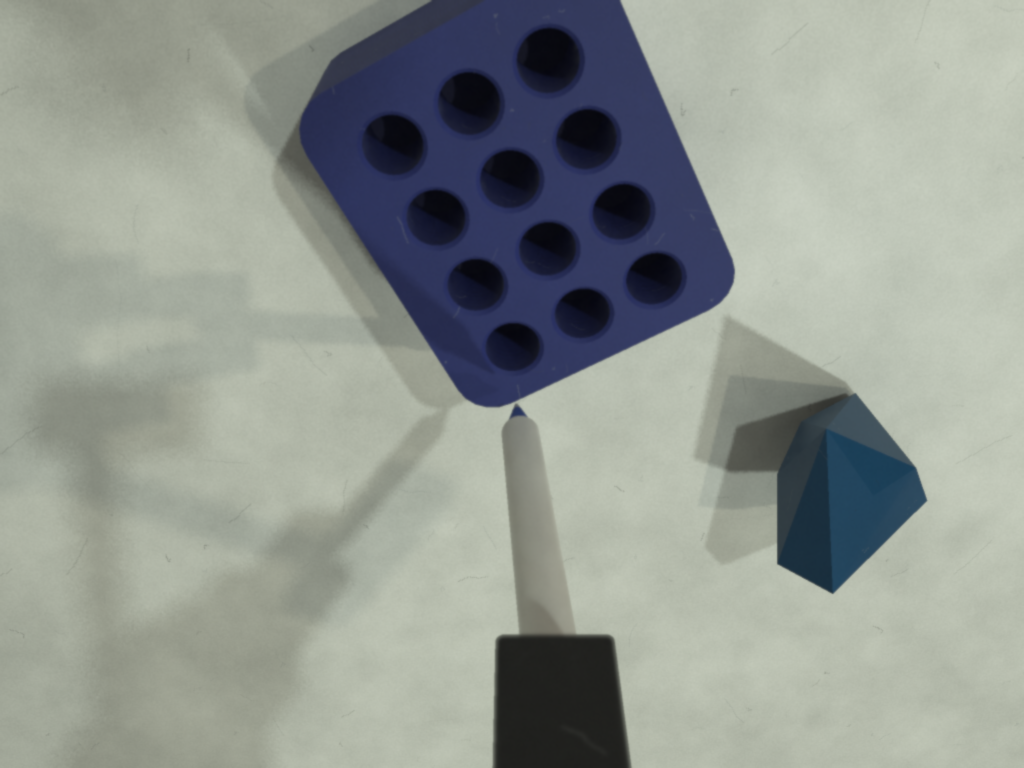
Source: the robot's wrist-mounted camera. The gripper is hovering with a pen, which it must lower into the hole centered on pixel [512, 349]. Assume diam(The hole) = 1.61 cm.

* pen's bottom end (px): (516, 404)
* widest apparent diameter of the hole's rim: 55 px
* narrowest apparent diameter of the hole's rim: 48 px
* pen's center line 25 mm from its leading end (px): (521, 439)
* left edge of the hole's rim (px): (485, 352)
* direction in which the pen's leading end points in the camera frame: [-0.05, -0.35, 0.94]
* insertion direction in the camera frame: [-0.05, -0.50, 0.86]
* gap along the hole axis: 11.5 mm
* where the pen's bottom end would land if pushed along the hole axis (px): (514, 385)
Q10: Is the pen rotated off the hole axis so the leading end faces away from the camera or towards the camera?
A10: away
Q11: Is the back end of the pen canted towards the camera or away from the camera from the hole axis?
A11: towards
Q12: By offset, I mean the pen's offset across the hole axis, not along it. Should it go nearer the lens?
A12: Yes
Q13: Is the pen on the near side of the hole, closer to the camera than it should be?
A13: No
